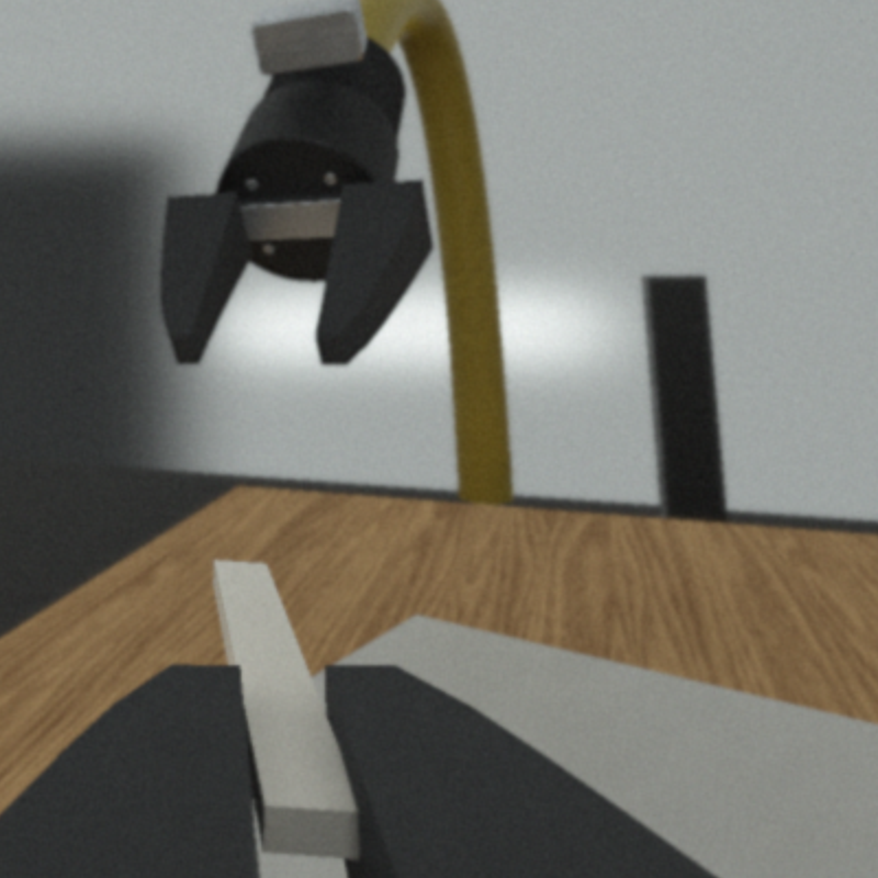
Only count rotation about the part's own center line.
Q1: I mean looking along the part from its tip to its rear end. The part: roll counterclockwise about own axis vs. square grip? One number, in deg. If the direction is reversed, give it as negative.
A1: 5

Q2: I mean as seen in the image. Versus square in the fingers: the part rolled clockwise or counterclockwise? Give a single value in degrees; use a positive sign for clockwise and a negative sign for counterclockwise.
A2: 5

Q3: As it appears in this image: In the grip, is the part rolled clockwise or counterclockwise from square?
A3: clockwise
